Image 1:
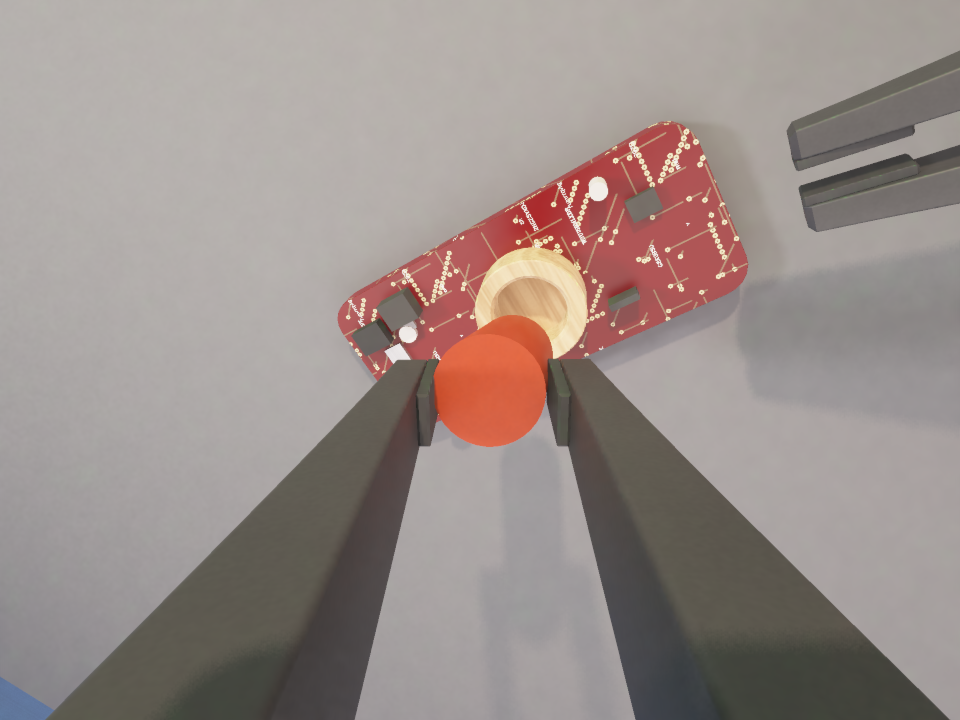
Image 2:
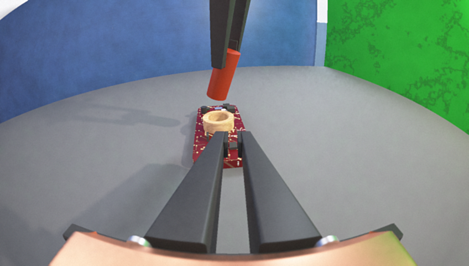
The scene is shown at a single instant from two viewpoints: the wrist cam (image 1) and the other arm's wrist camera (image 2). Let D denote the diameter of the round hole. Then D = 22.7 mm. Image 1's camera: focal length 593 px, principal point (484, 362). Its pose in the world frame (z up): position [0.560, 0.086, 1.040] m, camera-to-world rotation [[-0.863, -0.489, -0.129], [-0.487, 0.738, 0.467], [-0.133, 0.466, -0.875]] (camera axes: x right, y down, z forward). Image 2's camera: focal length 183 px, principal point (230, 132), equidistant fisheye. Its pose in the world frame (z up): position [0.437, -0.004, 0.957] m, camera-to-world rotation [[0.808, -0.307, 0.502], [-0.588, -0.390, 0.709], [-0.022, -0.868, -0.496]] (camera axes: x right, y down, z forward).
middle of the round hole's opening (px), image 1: (530, 314)
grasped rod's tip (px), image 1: (512, 354)
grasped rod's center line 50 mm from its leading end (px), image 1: (488, 390)
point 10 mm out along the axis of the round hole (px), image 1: (528, 327)
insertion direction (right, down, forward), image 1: [0.13, -0.47, 0.87]
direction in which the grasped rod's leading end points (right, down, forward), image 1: [0.14, -0.15, 0.98]
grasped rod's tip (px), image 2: (216, 95)
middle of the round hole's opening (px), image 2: (218, 116)
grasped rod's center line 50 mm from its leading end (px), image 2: (229, 51)
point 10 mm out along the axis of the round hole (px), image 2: (217, 107)
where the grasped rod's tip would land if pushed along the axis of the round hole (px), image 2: (217, 114)
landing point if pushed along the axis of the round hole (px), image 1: (519, 321)
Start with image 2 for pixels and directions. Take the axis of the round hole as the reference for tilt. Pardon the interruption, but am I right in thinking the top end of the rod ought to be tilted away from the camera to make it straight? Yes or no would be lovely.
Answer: Yes
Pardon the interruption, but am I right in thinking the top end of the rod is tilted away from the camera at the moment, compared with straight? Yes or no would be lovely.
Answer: No
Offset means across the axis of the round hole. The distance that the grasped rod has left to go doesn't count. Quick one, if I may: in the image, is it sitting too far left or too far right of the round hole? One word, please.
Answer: left
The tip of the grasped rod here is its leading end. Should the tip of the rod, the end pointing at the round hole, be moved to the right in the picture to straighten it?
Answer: Yes
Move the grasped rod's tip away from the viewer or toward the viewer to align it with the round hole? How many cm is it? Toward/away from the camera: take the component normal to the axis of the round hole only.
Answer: toward, 0.41 cm
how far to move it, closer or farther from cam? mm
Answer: closer, 4.1 mm
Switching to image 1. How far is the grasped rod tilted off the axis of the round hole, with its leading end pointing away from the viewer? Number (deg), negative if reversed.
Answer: +19
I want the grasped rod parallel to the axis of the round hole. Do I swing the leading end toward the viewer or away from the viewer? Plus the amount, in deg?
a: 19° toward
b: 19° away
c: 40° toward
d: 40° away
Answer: a
